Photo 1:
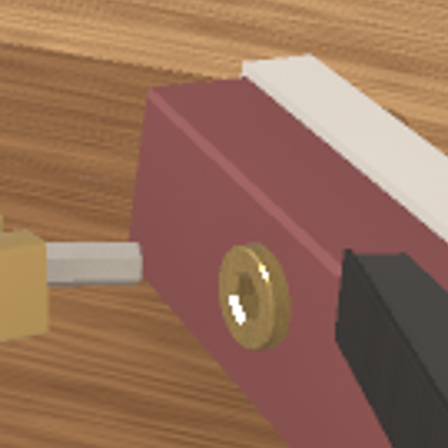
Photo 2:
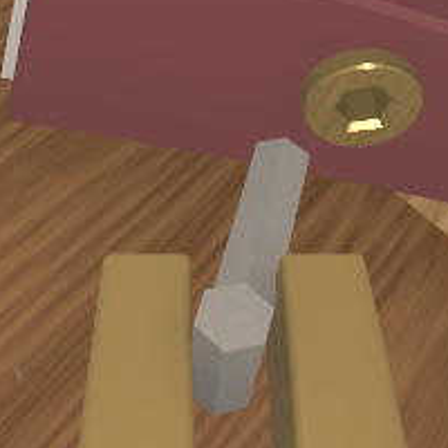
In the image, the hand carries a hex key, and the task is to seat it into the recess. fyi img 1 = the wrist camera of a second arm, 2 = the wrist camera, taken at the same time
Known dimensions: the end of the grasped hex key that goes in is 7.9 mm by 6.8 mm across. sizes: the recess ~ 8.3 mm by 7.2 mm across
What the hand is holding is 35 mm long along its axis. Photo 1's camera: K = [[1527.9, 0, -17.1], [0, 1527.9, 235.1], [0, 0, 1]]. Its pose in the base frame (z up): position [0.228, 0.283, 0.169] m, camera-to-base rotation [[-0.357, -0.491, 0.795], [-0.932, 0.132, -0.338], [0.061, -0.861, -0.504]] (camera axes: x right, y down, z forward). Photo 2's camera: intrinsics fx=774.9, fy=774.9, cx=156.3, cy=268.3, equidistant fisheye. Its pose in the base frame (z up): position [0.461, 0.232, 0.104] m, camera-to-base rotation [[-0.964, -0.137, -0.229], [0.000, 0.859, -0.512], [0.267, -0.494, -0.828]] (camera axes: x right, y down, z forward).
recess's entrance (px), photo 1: [243, 298]
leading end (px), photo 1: [139, 263]
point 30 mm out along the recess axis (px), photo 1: [80, 326]
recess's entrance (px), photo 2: [364, 109]
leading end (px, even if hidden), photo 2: [282, 156]
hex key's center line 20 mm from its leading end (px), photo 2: [248, 283]
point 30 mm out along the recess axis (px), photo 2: [400, 292]
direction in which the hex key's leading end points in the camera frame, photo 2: [0.28, -0.80, 0.53]
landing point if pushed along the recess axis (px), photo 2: [273, 86]
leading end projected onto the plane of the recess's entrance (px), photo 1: [203, 253]
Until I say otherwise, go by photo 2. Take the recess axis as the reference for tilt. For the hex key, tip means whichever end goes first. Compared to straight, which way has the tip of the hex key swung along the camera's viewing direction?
Away from the camera
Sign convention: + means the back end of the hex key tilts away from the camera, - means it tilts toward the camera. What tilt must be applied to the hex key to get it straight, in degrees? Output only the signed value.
+7
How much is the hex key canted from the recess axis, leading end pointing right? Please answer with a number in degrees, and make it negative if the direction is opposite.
15
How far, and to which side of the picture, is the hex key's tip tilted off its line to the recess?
15° to the right
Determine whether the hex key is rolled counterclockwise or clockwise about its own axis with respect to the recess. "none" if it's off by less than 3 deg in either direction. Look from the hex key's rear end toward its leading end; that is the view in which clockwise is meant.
counterclockwise
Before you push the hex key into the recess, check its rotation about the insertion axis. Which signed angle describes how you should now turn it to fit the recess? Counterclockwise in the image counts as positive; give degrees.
-15°
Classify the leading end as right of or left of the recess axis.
left
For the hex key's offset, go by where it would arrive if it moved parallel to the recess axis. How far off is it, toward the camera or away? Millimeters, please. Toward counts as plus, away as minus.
+7.9 mm
